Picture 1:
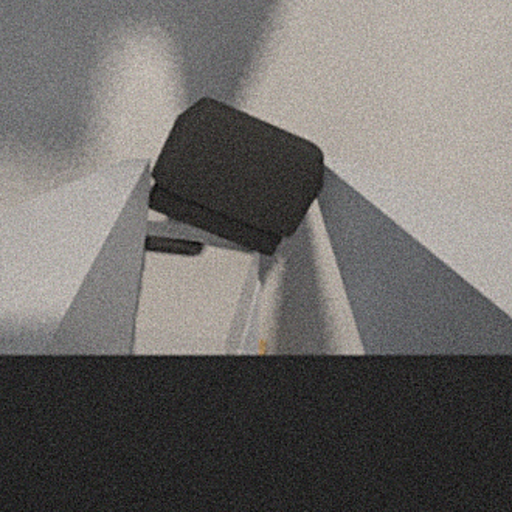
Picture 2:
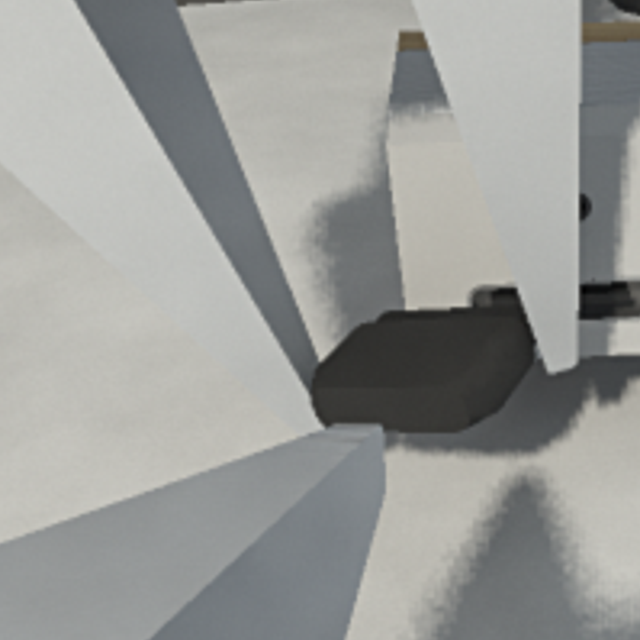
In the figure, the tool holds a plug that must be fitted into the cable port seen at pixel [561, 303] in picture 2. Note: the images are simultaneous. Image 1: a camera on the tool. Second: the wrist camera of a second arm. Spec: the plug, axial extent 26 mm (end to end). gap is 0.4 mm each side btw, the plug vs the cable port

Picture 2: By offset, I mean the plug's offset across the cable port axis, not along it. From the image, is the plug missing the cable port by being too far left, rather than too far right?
Yes

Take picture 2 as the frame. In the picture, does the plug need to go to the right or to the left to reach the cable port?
It needs to go to the right.

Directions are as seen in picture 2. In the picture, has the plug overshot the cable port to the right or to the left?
It has overshot to the left.

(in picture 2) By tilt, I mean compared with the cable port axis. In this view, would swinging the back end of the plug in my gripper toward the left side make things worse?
Yes

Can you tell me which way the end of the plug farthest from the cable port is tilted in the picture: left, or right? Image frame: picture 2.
Left

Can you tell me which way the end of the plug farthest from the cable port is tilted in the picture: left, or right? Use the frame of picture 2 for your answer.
Left

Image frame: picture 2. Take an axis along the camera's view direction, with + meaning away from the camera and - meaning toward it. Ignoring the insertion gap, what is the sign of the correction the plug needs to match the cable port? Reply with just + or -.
+

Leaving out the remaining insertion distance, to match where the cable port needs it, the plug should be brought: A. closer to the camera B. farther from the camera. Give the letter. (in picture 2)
B

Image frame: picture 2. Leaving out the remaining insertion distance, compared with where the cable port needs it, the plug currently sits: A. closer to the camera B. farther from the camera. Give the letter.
A

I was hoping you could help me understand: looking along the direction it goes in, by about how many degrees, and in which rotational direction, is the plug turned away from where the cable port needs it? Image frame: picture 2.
14° counterclockwise

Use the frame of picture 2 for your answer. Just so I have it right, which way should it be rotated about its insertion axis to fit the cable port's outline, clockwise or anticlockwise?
Clockwise
